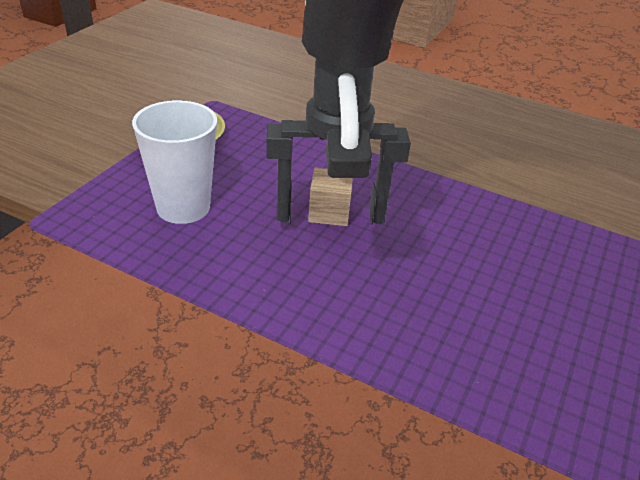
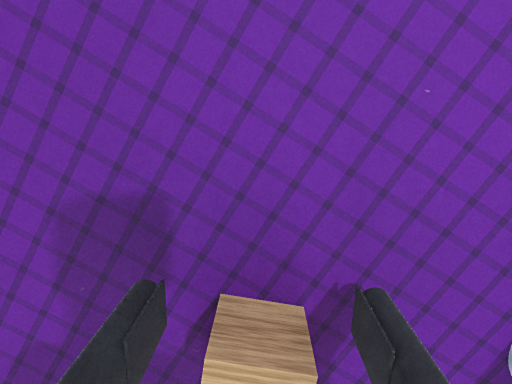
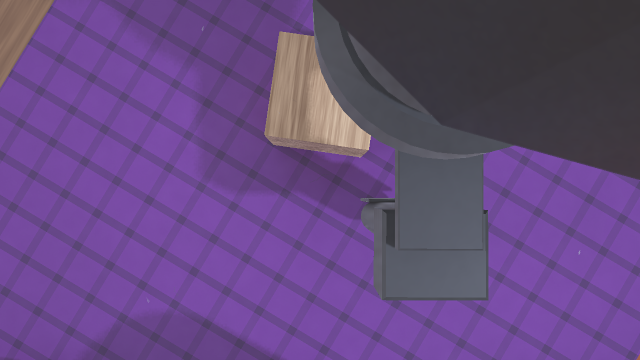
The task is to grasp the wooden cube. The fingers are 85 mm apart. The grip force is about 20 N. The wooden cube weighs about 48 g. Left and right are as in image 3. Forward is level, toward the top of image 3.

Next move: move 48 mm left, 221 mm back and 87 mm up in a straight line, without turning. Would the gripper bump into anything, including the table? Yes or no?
Yes
